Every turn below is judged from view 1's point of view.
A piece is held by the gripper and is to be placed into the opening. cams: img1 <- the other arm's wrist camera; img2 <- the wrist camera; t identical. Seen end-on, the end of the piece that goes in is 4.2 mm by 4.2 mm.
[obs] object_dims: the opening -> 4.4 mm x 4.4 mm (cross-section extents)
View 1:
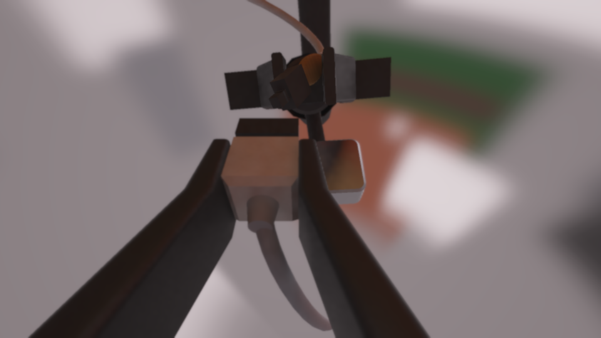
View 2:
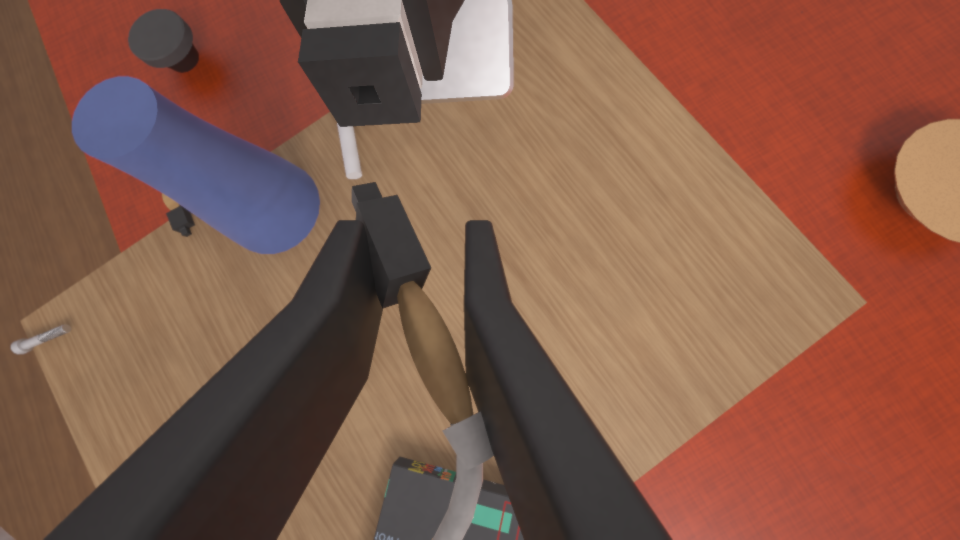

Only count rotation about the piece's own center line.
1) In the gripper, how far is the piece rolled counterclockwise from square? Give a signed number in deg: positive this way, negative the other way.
18

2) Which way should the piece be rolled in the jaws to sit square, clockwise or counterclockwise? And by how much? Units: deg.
Clockwise, 18°
